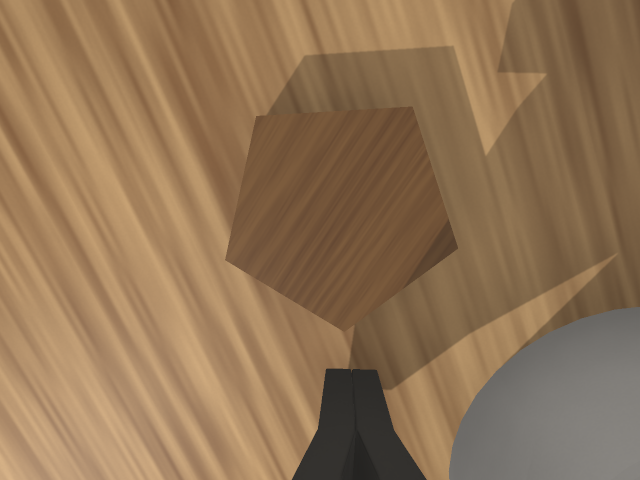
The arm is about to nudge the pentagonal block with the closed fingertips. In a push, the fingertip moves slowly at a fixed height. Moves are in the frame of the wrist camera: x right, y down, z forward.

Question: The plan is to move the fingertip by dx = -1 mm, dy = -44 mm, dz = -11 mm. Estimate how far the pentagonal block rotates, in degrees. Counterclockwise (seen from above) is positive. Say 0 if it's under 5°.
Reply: 0
